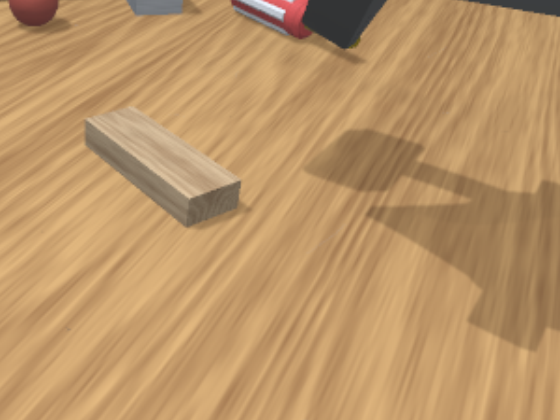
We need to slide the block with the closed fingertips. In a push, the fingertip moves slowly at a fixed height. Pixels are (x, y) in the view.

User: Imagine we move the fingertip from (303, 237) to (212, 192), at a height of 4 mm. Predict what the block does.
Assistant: It slides along with almost no turn.

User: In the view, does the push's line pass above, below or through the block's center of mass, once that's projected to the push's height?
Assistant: Through it

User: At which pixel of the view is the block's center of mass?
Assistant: (156, 160)

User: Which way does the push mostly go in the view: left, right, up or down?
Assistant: left
